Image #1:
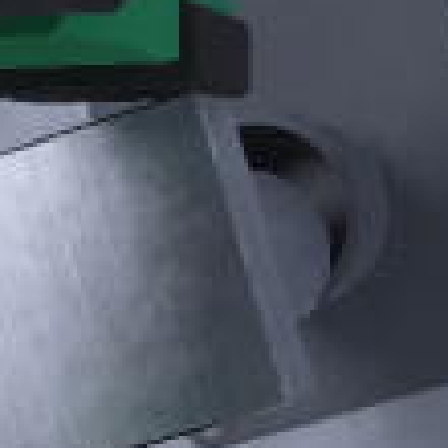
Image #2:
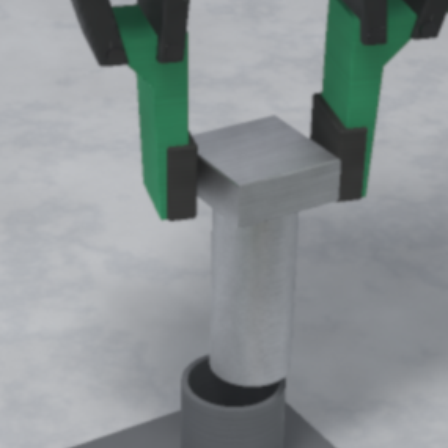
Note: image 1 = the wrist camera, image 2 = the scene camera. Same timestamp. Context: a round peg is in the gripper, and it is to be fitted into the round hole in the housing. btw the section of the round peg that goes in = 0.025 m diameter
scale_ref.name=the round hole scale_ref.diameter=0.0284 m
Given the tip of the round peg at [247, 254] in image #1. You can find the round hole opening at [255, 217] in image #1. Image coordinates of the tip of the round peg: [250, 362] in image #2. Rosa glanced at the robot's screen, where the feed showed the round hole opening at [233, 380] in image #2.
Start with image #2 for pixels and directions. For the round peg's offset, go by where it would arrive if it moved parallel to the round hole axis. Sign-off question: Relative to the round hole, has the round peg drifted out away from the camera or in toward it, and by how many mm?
Out away from the camera, 1 mm

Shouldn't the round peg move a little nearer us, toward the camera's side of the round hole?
Yes

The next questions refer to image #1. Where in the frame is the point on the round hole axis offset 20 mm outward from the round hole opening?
[224, 222]

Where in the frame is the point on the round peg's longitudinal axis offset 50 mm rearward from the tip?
[153, 277]

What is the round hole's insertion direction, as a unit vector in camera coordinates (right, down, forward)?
[0.22, -0.02, 0.98]

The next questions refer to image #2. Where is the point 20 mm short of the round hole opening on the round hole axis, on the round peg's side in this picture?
[235, 325]

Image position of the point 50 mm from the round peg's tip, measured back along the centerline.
[255, 218]

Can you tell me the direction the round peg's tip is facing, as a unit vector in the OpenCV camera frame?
[-0.03, 0.84, 0.55]

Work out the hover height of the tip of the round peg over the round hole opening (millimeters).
6 mm

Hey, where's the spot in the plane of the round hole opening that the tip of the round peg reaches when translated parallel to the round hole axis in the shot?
[250, 378]

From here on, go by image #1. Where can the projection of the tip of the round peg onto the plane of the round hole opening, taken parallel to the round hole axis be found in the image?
[255, 252]
